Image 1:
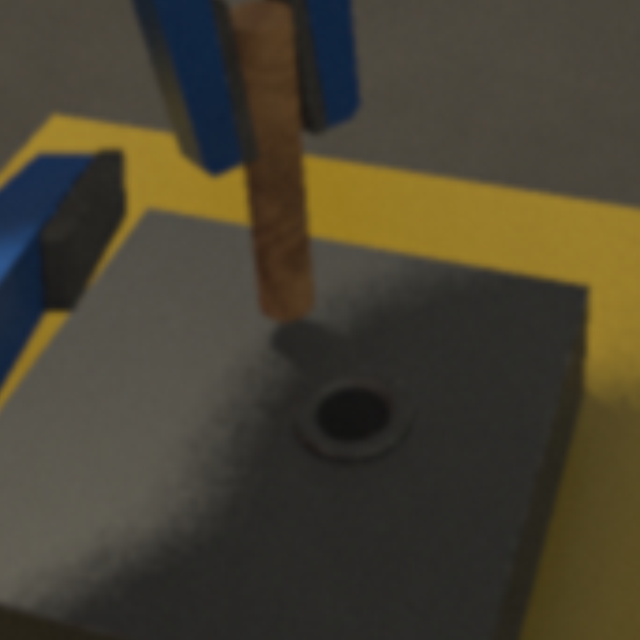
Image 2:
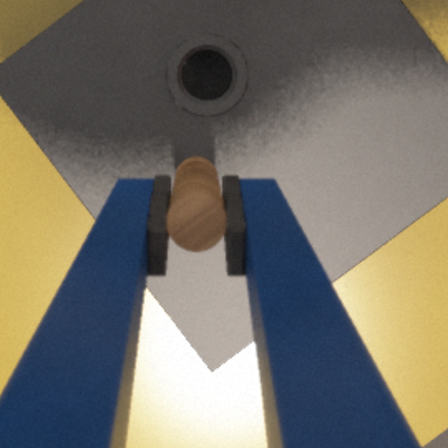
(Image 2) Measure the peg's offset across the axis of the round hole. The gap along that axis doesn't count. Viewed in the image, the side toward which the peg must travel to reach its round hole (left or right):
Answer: Right

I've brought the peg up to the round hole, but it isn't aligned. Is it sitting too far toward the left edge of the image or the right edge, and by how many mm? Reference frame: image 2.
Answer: The left edge, 2.0 mm

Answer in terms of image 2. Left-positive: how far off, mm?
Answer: 2.0 mm

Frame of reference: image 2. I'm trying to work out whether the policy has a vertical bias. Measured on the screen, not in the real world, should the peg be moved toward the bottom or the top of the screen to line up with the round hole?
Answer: Top

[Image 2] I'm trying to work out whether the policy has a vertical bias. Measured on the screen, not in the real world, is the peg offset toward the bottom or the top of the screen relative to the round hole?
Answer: Bottom

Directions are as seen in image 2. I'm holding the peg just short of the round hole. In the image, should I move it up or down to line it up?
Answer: up
